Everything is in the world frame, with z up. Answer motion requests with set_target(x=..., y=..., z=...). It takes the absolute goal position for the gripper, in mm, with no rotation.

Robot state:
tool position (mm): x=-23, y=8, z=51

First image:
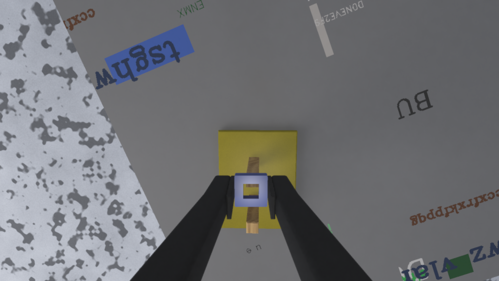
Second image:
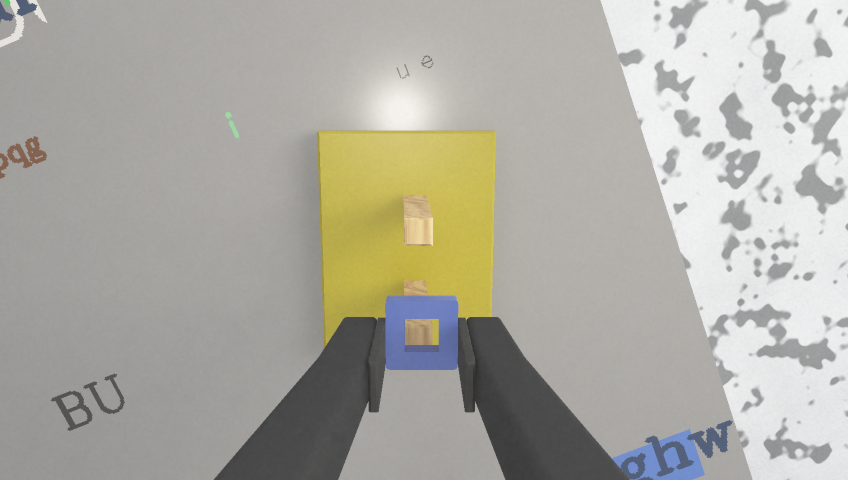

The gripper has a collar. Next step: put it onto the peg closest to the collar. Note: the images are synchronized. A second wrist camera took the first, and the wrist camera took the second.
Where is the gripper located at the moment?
x=-23, y=8, z=51
